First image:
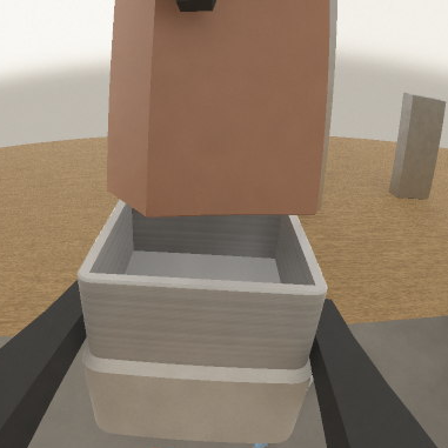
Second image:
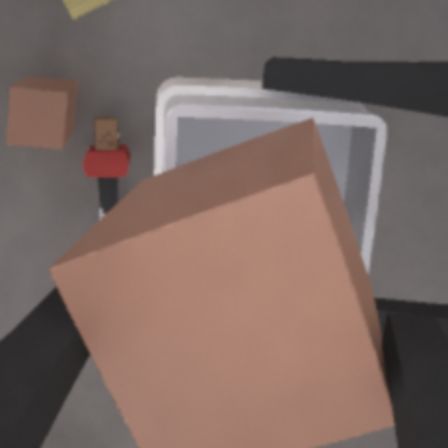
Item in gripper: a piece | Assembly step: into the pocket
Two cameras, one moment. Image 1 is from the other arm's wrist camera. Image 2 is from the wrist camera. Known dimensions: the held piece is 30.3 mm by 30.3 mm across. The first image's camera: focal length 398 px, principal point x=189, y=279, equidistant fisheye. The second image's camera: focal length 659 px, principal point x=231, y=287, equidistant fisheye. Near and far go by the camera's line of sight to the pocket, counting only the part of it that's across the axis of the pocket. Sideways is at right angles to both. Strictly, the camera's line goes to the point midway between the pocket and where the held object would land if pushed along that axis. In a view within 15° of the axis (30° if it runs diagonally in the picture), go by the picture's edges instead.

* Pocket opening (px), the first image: x=205, y=229
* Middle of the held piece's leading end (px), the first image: x=201, y=200
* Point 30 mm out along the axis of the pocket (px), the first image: x=213, y=63
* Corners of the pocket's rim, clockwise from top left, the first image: x=131, y=193, x=283, y=201, x=315, y=285, x=89, y=272
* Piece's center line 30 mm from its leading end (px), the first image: x=210, y=42
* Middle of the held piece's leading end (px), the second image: x=258, y=231
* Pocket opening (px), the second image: x=272, y=218
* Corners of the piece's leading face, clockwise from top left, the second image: x=143, y=179, x=313, y=117, x=370, y=283, x=210, y=332
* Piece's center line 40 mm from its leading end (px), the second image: x=230, y=335
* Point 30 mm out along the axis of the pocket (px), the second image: x=308, y=284
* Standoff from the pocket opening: 4.6 mm
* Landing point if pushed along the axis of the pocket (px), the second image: x=255, y=222
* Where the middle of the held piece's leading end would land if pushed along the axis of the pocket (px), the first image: x=200, y=222

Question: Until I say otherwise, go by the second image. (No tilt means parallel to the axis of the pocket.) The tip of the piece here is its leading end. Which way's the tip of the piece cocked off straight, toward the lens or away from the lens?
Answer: Away

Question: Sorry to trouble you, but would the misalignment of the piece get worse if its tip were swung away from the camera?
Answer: Yes

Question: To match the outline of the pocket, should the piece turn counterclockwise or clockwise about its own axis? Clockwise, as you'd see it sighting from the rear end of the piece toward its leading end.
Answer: Clockwise

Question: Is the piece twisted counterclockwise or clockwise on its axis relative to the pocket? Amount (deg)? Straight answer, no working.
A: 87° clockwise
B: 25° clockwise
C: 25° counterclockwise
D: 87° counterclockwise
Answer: C

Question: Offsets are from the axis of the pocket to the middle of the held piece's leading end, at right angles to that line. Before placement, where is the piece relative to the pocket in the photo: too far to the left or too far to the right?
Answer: It's too far to the left.

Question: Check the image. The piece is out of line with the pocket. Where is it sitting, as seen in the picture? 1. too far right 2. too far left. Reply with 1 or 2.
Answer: 2

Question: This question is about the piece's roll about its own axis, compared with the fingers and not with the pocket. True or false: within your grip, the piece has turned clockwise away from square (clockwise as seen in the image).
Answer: False

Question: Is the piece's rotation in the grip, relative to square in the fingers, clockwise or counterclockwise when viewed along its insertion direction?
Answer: Counterclockwise
